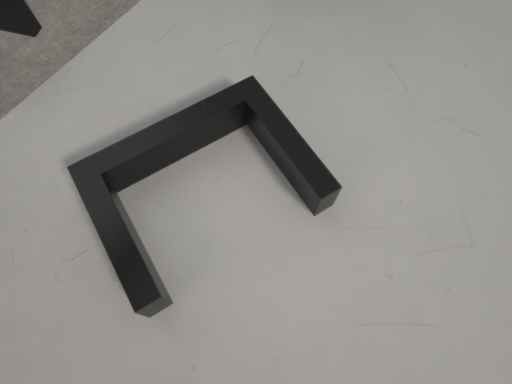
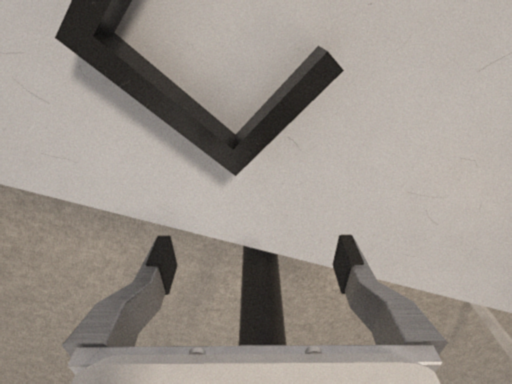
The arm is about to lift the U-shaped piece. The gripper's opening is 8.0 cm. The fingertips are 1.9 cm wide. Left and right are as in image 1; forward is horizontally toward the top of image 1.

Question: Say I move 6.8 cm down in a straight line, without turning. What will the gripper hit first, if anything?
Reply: Nothing
